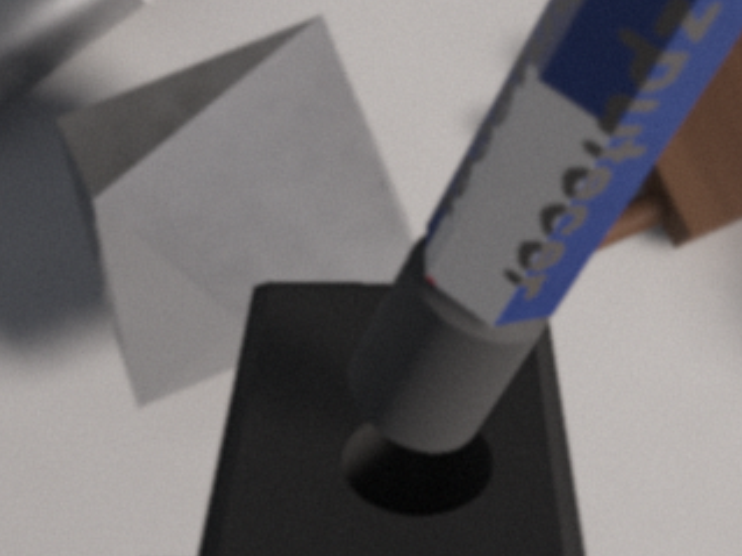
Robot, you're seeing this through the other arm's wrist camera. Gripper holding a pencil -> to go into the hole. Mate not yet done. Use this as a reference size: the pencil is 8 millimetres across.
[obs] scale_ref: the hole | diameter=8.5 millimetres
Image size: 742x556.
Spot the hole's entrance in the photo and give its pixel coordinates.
x=417, y=460
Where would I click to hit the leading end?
x=408, y=402
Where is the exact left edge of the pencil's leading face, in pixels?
x=358, y=388
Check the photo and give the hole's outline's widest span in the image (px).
152
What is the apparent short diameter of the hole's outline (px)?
105
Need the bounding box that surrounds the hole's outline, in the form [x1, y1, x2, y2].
[342, 410, 493, 516]
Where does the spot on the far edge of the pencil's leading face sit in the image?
x=411, y=364
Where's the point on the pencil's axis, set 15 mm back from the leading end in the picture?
x=522, y=213
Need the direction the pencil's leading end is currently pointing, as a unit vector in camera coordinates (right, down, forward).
[-0.38, 0.74, 0.55]
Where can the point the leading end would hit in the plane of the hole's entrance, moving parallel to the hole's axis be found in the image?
x=407, y=437
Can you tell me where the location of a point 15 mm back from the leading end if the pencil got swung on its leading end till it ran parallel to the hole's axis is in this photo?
x=411, y=168
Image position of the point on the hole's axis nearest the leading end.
x=418, y=425
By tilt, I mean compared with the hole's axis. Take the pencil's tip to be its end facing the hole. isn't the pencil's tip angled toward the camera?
no
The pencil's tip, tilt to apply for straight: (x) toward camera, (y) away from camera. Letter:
x
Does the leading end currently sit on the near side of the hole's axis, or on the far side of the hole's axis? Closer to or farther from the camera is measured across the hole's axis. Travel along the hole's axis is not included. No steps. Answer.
Far side
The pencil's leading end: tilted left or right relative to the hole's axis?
Left
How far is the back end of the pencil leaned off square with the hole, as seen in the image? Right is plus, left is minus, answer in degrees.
21.4°
